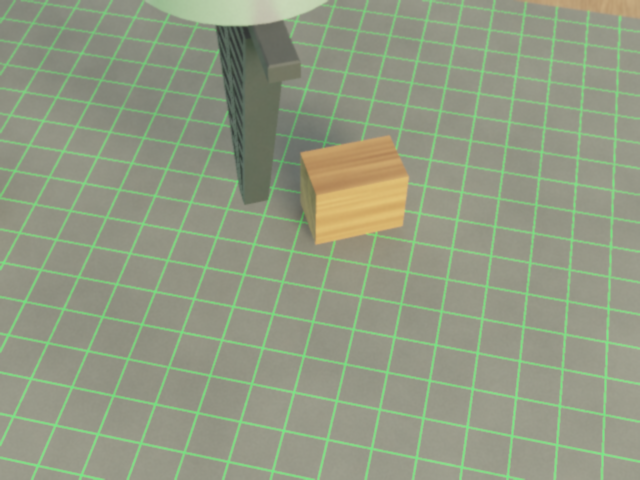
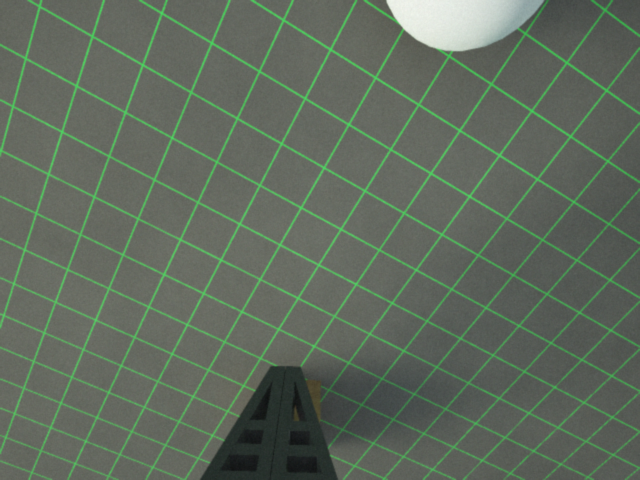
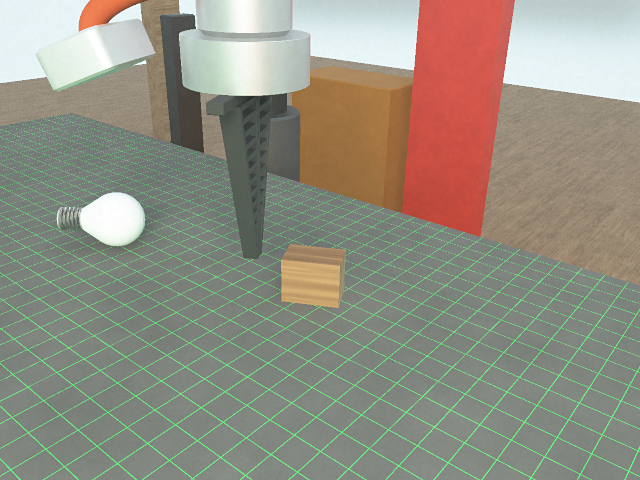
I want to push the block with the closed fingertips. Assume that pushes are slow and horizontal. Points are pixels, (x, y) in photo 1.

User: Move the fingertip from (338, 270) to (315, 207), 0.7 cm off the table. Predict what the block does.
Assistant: It slides, and turns clockwise by about 50° (seen from above).
